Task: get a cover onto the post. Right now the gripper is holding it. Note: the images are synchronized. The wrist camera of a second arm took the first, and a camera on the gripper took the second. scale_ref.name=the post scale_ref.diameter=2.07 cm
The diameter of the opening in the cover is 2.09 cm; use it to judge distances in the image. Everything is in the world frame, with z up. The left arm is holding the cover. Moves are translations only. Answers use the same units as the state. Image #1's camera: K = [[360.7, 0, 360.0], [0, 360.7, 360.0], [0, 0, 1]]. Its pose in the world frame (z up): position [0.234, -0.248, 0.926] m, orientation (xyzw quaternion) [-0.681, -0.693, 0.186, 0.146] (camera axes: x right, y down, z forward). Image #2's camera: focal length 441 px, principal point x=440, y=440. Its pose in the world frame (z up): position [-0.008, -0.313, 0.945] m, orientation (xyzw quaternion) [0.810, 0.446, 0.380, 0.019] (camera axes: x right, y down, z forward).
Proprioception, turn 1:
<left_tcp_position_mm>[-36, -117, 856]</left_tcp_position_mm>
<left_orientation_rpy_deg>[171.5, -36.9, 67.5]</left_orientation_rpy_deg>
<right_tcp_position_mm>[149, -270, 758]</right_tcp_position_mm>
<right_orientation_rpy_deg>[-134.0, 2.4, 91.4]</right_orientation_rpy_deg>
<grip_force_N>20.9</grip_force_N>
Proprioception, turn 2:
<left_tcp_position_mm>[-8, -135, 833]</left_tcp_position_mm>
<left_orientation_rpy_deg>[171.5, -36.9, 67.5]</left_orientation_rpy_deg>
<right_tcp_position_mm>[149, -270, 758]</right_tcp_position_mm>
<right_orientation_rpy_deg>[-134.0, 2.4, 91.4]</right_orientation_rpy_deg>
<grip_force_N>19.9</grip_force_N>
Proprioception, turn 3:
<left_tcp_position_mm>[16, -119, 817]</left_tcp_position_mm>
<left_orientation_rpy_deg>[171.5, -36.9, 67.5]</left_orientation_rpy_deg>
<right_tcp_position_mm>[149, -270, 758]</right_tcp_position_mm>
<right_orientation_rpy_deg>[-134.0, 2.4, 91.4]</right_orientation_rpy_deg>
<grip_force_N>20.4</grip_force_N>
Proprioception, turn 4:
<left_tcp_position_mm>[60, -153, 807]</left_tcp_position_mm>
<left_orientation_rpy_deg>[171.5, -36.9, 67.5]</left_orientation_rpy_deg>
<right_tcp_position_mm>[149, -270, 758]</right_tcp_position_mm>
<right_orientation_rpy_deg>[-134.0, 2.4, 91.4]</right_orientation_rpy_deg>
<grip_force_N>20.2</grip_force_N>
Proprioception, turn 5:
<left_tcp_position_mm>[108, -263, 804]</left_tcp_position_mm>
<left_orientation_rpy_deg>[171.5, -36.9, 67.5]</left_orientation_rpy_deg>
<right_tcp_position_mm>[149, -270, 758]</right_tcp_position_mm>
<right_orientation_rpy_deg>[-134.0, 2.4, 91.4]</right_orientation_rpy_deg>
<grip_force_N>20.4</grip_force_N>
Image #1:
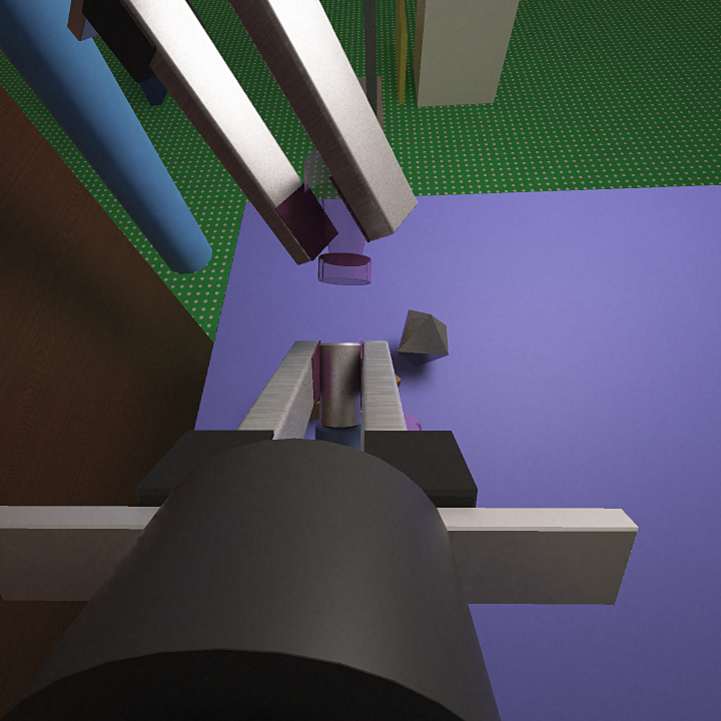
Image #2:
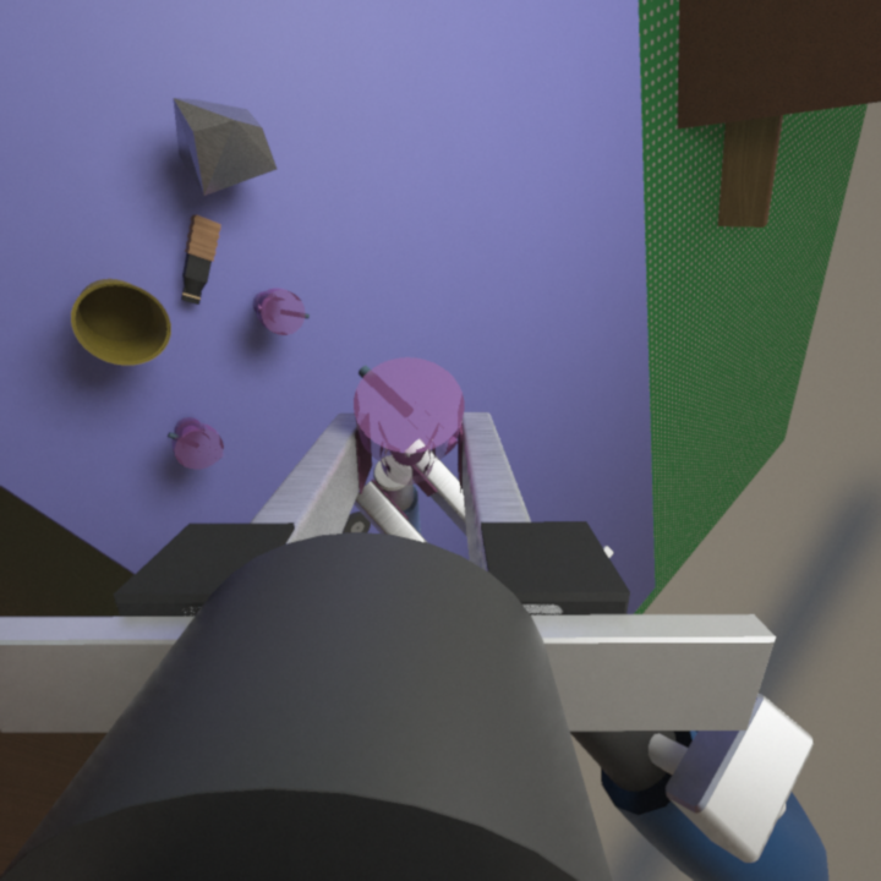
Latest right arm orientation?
[-134.0, 2.4, 91.4]
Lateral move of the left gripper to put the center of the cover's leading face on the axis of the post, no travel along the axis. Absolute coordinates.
[103, -266, 795]
